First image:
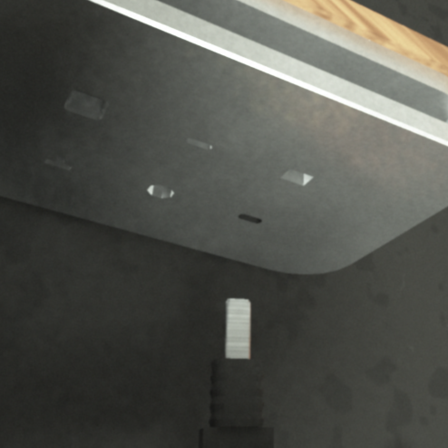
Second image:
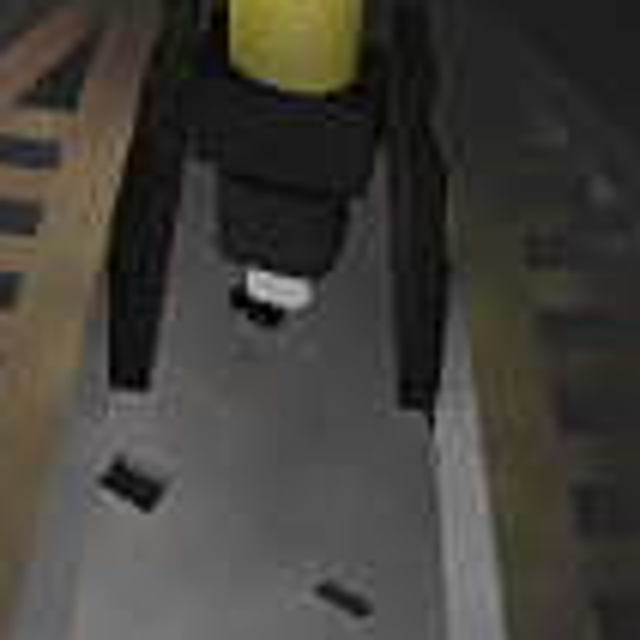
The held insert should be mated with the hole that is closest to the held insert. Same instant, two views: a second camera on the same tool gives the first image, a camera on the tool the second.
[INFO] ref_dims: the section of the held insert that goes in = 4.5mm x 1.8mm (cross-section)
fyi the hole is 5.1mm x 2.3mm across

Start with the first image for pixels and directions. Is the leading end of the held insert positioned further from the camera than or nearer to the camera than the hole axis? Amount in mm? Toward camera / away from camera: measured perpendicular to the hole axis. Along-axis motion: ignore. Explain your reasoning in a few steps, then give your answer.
The first image: tip at (237,300), hole at (250,218)
The second image: tip at (279,296), hole at (255,308)
Let g be the gap along the axis, d the offset away from the first image's camera, and s the offset to the right in the first image
s ≈ -0.8 mm
In the first image it looks 14.5 mm out along the axis: 0.88 g + 0.47 d = 14.5
In the second image it looks 1.4 mm out along the axis: 0.36 g + 0.93 d - 0.1 s = 1.4
Solving: g = 19.8 mm, d = -6.3 mm
=> 6.3 mm nearer

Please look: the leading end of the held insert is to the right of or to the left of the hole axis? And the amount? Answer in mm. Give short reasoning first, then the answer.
Tip at (237,300), hole at (250,218)
Gap along the axis ≈ 19.7 mm
Pushed straight in, it lands at (247,203)
Its miss has a component of 4.0 px to the left
Scale that way ≈ 5.11 px/mm
Offset = 4.0 / 5.11 = 0.8 mm
=> 0.8 mm left

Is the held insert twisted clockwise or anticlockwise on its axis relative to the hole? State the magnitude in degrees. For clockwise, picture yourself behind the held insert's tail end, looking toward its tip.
15 degrees anticlockwise

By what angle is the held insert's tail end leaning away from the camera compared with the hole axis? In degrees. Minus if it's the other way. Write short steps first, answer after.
If it were straight, the held insert would be seen about 69° from end-on
It's seen about 75° from end-on
Its tail end leans 75 - 69 = 6° further from the camera, so its tip points nearer to the camera
=> 6

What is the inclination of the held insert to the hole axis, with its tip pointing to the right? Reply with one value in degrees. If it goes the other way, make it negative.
-5

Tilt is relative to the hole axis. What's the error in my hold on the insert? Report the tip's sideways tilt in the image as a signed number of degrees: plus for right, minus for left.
-5°

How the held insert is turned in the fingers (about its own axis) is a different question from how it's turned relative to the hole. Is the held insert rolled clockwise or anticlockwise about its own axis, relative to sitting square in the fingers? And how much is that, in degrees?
12 degrees clockwise

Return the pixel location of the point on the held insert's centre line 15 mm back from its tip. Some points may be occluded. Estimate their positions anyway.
(236,388)

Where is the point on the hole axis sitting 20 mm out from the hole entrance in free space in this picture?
(240,314)

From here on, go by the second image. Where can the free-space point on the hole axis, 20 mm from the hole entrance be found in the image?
(278,218)

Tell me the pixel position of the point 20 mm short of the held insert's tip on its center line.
(286,159)

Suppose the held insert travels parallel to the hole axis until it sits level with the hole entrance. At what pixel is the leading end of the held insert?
(255,376)
